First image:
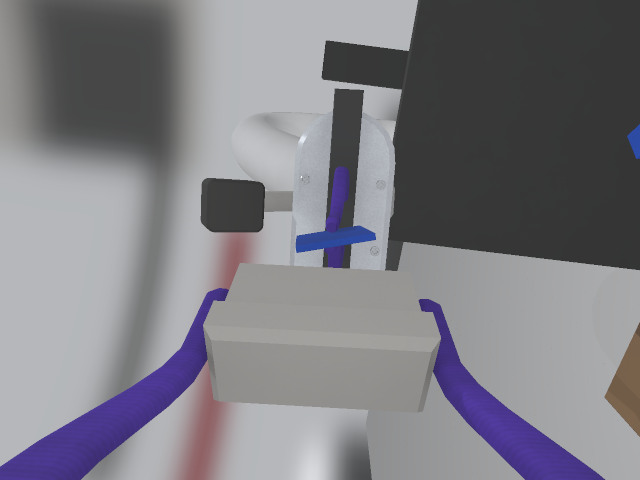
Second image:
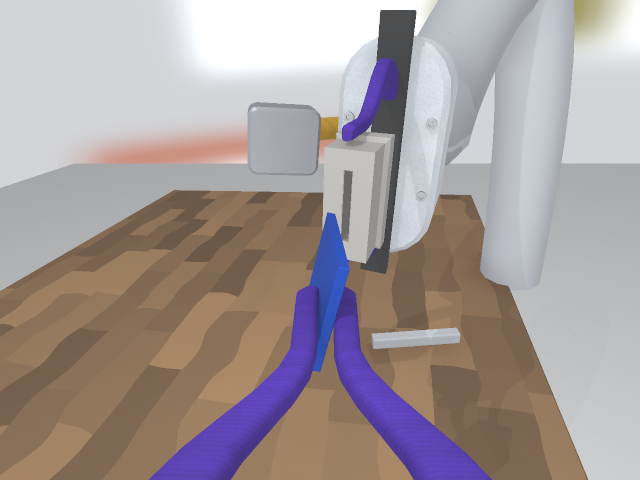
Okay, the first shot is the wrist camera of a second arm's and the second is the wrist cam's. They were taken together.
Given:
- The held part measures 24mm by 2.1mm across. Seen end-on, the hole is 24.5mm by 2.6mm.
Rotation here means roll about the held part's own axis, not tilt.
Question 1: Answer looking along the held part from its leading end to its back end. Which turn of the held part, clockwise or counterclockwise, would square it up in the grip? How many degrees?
clockwise, 13 degrees

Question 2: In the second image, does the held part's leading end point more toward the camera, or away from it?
away

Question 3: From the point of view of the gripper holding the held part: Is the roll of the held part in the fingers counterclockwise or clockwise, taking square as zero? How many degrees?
clockwise, 13 degrees

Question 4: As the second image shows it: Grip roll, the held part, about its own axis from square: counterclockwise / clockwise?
clockwise
